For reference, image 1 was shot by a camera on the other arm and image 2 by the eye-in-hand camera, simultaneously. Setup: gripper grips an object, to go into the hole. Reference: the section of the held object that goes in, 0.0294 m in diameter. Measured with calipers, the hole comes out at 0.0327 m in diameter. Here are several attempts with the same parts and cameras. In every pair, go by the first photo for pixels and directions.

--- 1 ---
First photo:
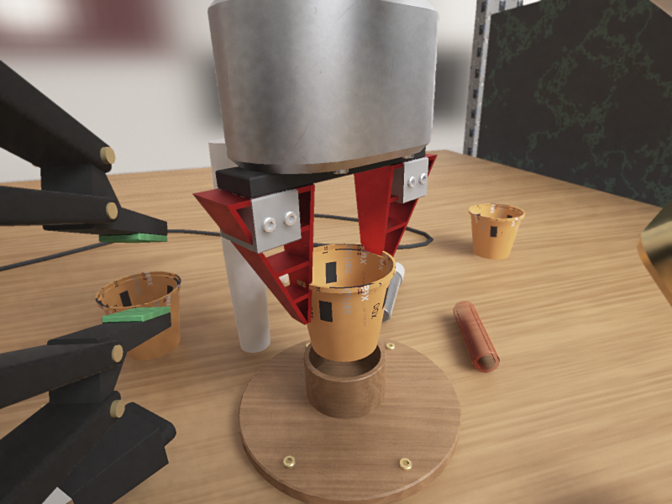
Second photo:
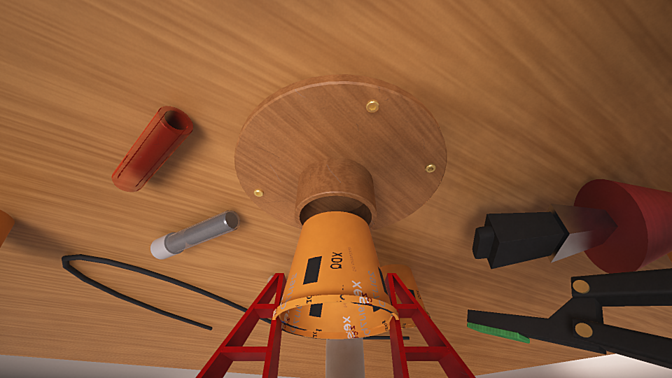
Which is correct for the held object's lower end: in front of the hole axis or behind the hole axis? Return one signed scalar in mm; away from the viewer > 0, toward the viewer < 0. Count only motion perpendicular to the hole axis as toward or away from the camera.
0.0
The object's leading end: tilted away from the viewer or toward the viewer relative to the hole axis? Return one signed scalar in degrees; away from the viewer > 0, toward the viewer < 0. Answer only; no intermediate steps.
0
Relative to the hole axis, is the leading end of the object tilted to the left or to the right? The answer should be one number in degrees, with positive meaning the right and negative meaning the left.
0
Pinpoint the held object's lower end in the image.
(344, 340)
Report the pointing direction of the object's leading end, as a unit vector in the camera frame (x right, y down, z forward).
[0.03, 0.92, 0.39]

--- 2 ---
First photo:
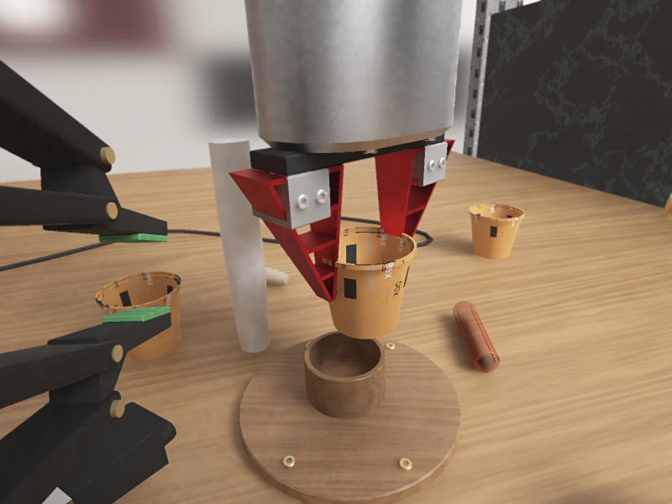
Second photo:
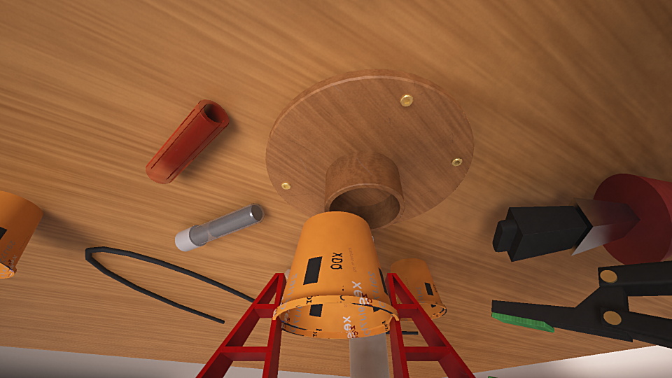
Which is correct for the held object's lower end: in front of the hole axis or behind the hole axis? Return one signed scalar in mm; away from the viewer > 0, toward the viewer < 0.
9.1
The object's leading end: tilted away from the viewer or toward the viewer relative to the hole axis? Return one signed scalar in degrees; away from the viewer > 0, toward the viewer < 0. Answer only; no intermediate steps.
0
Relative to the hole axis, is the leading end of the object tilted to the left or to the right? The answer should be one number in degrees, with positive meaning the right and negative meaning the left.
0
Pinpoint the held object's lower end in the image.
(364, 320)
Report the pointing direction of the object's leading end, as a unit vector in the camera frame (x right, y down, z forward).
[0.03, 0.92, 0.39]

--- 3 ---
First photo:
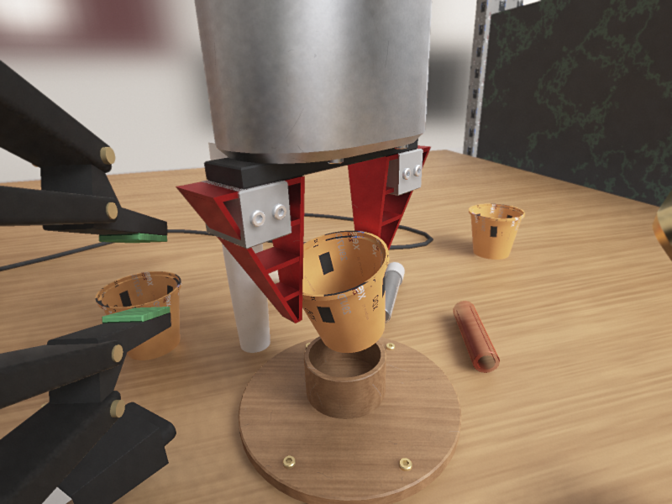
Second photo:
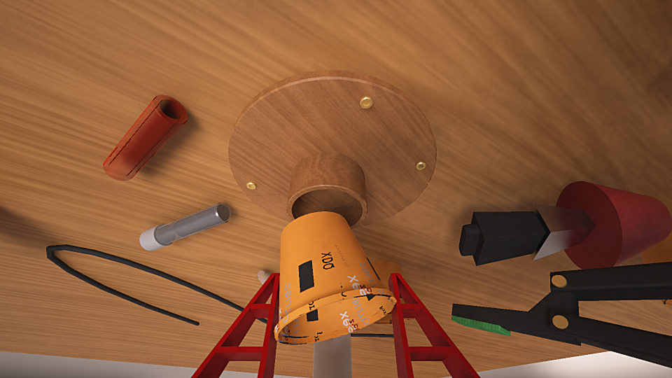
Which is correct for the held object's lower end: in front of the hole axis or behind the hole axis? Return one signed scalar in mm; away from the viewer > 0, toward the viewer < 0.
3.7
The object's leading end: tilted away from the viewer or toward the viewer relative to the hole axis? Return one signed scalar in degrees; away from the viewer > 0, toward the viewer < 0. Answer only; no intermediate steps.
11
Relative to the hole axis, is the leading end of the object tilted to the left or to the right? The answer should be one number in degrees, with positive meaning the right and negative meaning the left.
11
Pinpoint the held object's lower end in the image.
(352, 327)
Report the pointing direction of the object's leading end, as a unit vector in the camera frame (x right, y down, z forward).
[0.22, 0.81, 0.54]

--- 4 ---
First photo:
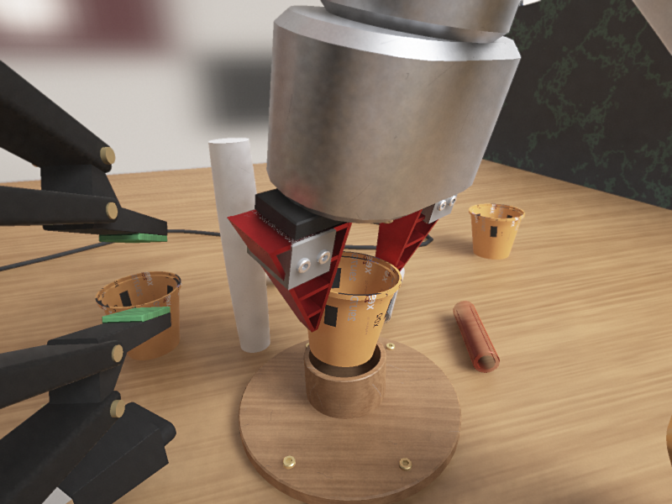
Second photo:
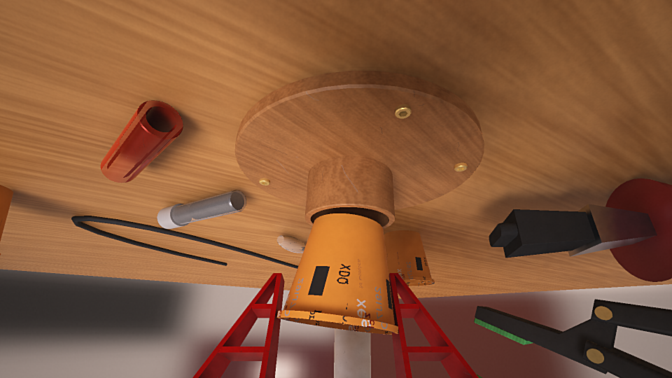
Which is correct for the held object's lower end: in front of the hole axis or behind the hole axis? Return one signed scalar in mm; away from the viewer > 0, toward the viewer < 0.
2.1
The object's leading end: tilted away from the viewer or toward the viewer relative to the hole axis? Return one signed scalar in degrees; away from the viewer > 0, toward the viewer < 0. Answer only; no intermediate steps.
-1
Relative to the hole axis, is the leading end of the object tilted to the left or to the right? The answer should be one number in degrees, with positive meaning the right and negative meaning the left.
-7
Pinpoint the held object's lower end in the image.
(341, 346)
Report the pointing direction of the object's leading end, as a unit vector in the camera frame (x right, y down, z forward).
[-0.09, 0.92, 0.37]

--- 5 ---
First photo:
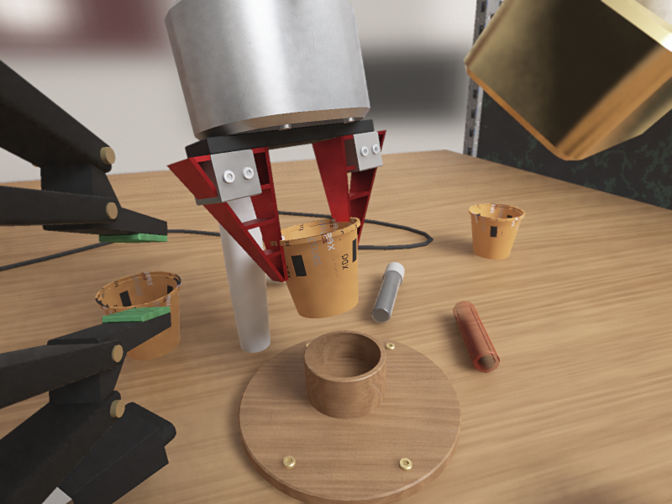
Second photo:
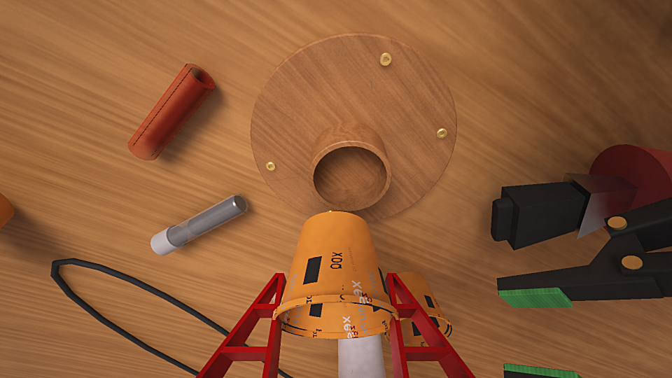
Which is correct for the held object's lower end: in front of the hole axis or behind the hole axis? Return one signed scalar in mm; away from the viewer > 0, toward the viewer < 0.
17.0
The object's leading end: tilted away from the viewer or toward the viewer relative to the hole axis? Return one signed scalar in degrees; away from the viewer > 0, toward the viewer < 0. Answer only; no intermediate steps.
-10
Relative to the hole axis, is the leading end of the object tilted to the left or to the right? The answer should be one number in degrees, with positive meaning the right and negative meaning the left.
9
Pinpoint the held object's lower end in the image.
(328, 305)
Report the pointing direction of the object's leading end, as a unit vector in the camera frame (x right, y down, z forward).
[0.19, 0.96, 0.22]
